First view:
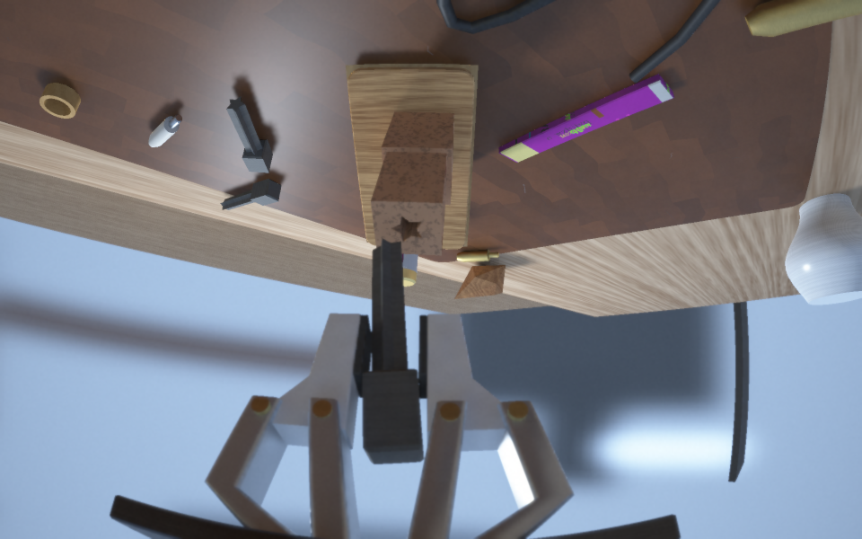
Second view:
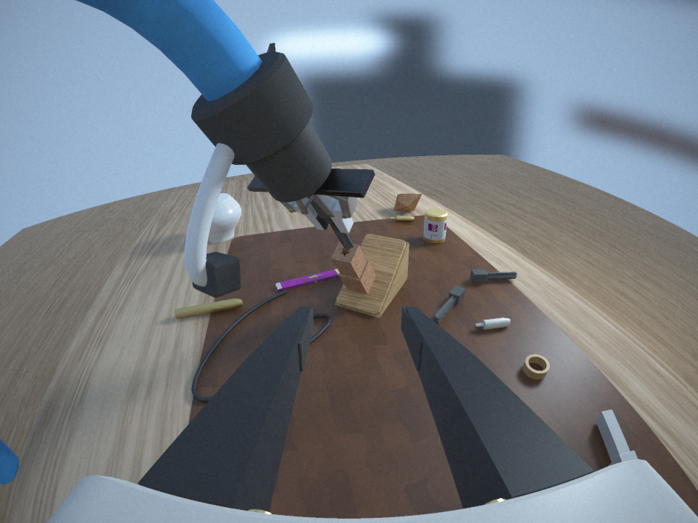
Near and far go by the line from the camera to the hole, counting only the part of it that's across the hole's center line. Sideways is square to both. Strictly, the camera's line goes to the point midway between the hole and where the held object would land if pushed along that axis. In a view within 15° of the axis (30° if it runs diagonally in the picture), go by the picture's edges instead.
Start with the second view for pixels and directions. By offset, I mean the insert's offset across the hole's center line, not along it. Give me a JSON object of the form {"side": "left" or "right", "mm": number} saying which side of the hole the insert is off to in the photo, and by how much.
{"side": "right", "mm": 6.4}
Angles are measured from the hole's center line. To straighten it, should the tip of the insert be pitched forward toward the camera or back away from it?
The tip should be pitched back away from the camera.
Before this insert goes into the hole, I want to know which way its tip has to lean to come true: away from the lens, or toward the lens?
Away from the lens
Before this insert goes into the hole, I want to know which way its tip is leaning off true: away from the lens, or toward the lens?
Toward the lens
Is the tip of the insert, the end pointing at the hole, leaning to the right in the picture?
Yes
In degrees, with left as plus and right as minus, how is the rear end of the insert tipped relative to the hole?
+2.4°
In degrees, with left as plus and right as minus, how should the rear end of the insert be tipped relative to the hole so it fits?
-2.4°
